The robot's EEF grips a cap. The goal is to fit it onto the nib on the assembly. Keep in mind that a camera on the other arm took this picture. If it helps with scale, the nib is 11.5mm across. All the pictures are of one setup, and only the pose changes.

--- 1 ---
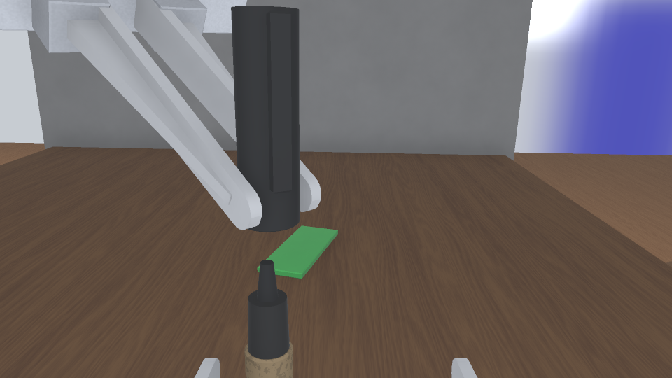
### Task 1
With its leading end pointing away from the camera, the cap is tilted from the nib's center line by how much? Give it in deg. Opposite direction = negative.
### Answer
0
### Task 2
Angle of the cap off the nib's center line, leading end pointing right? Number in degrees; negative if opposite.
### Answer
0
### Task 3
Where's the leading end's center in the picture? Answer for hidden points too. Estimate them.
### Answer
(269, 221)
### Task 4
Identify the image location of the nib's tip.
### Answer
(266, 262)
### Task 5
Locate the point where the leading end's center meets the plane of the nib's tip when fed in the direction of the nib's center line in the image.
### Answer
(270, 264)
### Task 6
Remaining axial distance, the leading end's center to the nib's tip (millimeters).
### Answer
11.7 mm

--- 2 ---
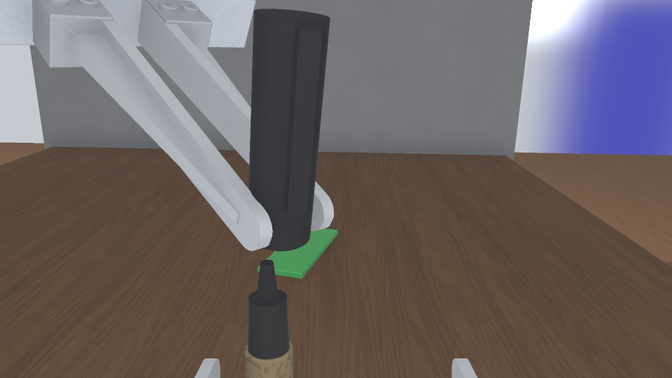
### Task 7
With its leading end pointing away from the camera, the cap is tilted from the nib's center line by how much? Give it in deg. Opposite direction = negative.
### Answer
10
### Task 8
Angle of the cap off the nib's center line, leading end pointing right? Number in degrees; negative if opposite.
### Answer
-4
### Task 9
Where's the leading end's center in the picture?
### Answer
(279, 234)
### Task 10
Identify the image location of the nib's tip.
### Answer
(266, 262)
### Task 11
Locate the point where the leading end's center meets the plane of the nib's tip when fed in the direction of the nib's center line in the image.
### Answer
(279, 275)
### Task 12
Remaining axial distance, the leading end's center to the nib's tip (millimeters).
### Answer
10.7 mm
